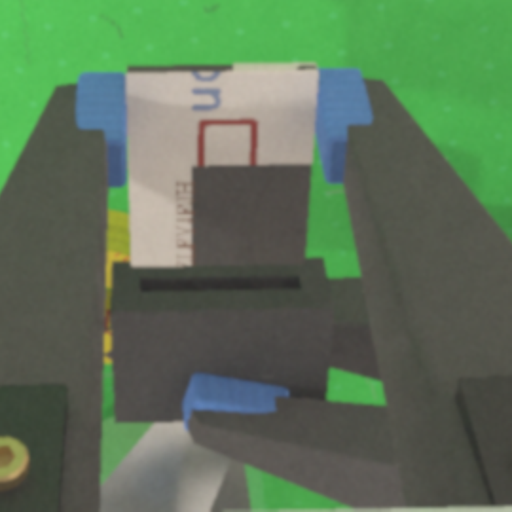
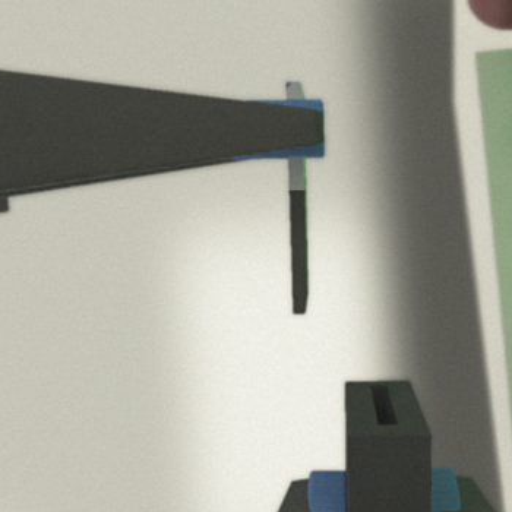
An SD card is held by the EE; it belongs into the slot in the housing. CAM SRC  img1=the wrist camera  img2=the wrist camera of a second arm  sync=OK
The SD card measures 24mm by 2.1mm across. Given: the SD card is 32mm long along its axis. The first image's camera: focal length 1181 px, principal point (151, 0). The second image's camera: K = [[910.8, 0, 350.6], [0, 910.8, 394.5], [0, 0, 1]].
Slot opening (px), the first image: (219, 283)
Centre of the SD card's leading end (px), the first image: (217, 261)
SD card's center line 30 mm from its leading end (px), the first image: (221, 81)
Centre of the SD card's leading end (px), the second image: (301, 302)
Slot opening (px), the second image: (382, 403)
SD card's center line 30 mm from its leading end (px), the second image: (296, 102)
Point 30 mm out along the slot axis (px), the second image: (383, 212)
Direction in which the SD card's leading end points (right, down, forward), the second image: [0.01, 0.97, 0.24]
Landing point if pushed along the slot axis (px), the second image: (303, 402)
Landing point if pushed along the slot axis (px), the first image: (216, 345)
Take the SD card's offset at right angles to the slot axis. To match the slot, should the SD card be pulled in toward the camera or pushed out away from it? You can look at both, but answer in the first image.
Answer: Pushed out
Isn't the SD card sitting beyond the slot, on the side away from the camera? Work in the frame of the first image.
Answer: No
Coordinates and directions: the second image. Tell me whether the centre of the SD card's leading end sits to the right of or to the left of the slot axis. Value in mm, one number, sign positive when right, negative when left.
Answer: -13
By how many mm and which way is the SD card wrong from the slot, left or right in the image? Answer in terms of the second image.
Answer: 13 mm left
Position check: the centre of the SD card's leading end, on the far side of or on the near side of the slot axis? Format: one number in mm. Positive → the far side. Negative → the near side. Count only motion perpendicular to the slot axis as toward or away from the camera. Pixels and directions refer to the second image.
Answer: 1
